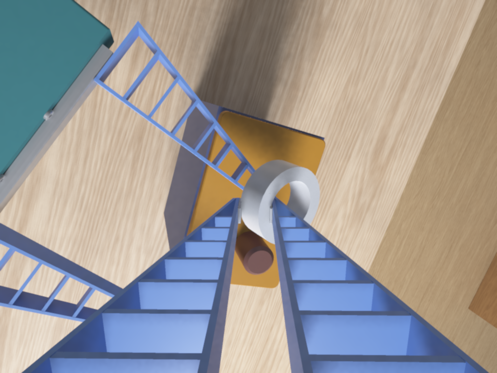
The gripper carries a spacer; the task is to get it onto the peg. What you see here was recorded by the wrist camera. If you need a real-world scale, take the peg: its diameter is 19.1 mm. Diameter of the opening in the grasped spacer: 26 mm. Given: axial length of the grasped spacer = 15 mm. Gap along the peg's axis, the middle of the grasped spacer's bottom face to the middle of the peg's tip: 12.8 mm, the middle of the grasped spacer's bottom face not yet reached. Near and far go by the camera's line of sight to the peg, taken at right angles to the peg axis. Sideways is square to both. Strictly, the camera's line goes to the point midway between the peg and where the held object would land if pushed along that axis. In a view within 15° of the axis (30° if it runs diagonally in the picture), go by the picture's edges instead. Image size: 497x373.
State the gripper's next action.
Swing the spacer's rear end 13° to the left and 14° nearer to the camera, pivoting on its leading end. Shift the spacer 27.6 mm to the left and 34.9 mm further from the camera. Then push it straight on.
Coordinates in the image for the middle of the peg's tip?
(259, 262)
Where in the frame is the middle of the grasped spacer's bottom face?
(271, 197)
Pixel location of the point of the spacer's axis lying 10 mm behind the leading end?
(284, 203)
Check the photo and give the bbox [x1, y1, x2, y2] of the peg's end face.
[247, 250, 271, 273]
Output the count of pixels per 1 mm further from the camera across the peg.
1.4
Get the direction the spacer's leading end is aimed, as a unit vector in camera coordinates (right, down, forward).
[-0.58, -0.29, 0.76]
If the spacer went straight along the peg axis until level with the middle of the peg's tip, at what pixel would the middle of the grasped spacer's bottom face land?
(263, 189)
